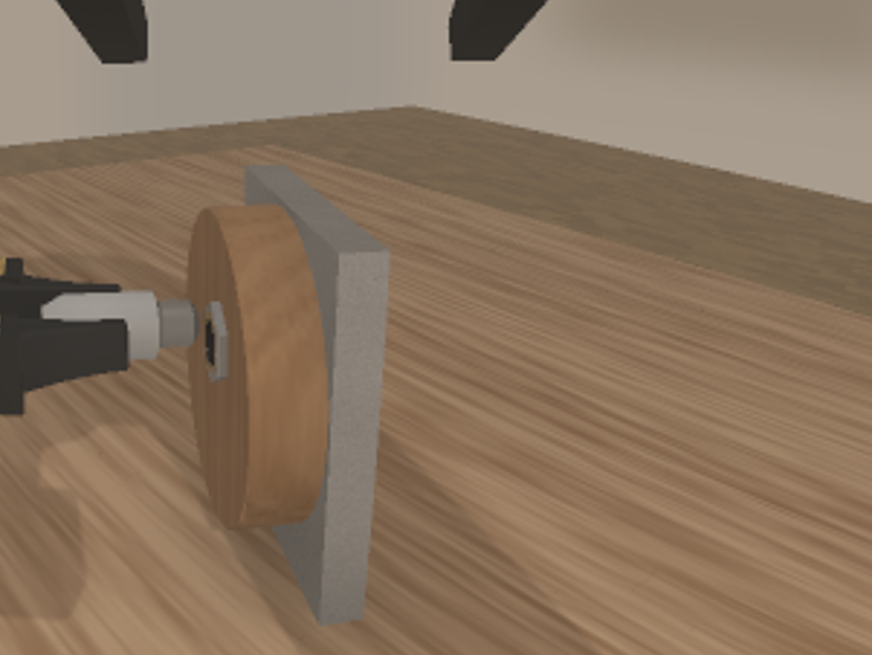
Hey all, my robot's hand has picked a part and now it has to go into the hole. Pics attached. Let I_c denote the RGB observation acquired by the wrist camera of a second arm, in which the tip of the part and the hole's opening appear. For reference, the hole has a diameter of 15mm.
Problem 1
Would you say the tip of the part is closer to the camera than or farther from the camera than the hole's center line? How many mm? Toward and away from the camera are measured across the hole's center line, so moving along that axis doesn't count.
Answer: Can't tell exactly from this view: probably between 10.0 mm farther and 31.0 mm farther. A closer look or another angle would help.

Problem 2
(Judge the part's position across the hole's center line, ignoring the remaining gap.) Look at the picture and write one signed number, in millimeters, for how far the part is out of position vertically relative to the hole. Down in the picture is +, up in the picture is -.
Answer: -6.6 mm

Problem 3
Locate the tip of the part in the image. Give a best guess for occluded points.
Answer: (195, 322)

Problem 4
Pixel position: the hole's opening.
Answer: (210, 342)

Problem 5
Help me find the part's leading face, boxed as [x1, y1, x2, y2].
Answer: [191, 306, 199, 338]

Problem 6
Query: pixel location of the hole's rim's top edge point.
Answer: (208, 318)

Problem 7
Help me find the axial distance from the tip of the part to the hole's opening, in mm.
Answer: 1.8 mm

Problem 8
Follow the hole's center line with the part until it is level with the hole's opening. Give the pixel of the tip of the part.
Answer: (201, 321)

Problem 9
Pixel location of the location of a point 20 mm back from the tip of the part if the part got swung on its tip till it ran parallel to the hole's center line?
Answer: (132, 325)
